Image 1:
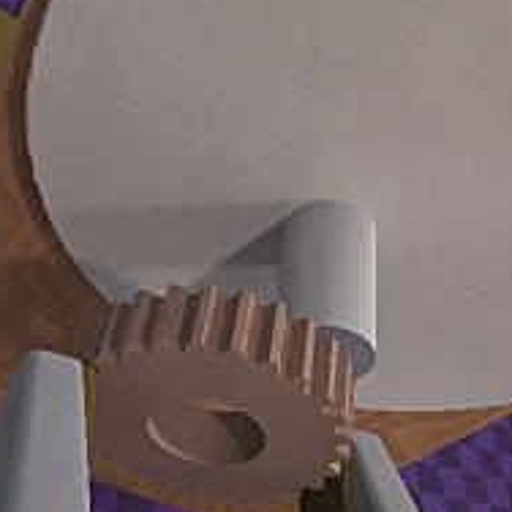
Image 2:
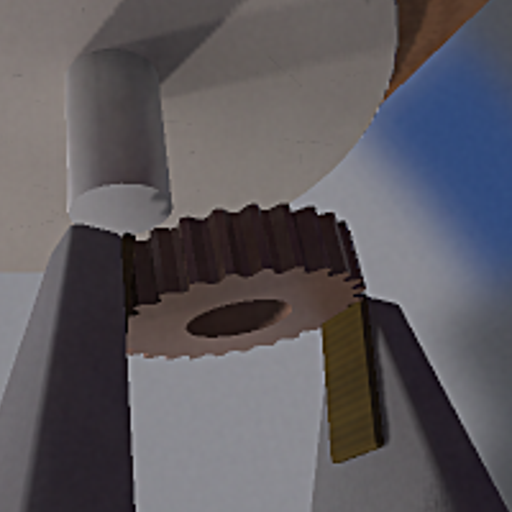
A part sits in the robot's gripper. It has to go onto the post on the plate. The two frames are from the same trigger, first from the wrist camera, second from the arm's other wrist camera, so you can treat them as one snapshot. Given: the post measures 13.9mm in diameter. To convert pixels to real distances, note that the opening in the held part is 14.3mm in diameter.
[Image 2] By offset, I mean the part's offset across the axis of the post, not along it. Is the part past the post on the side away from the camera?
Yes
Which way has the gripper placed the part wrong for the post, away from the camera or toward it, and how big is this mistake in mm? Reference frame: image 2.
Away from the camera, 3.6 mm.
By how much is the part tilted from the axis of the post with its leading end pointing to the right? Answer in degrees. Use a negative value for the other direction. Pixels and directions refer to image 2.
-2.7
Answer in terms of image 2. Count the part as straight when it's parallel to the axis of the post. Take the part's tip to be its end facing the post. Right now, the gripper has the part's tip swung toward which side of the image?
Left
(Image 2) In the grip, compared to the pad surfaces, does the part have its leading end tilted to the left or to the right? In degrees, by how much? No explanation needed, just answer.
Left, 12.2°
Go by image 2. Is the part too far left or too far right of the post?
right
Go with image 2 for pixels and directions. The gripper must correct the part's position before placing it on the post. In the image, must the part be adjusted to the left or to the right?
To the left
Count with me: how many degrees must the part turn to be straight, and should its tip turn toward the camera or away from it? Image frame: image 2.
3.7 degrees, away from the camera.
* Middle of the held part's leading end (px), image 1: [217, 378]
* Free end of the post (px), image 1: [323, 356]
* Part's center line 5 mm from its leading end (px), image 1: [210, 411]
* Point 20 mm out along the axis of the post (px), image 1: [317, 494]
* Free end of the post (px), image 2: [121, 211]
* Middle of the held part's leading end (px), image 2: [228, 262]
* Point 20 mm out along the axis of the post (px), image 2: [130, 352]
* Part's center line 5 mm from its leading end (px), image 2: [234, 296]
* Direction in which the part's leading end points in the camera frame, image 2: [-0.19, -0.88, 0.43]
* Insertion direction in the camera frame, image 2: [-0.15, -0.86, 0.49]
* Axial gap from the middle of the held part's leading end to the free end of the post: 7.8 mm
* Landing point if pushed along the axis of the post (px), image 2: [221, 213]
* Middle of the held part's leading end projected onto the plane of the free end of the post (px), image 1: [224, 329]
